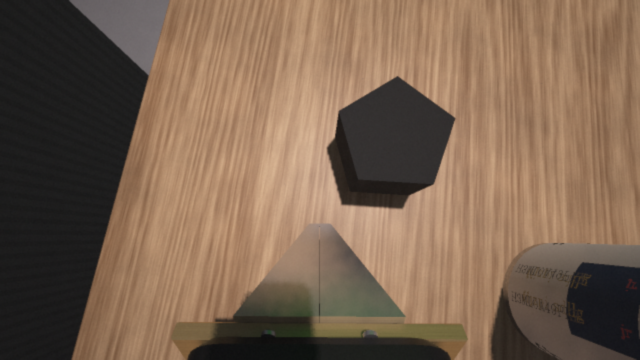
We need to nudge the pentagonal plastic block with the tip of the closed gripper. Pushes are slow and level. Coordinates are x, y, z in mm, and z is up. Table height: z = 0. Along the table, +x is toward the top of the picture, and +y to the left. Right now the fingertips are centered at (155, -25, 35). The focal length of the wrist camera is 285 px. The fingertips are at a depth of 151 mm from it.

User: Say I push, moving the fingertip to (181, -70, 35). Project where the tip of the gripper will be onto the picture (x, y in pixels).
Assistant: (402, 177)

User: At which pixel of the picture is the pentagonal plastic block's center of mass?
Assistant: (387, 144)

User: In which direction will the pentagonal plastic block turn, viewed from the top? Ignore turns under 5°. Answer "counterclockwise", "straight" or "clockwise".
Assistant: counterclockwise
